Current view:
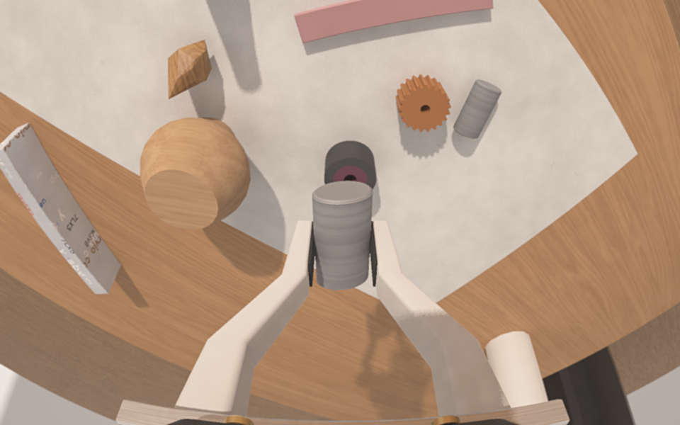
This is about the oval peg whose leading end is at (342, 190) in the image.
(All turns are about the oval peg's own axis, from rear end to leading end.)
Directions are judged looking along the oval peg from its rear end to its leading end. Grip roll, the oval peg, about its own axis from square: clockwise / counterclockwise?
clockwise
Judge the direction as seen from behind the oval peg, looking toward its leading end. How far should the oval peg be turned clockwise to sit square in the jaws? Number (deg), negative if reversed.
-14
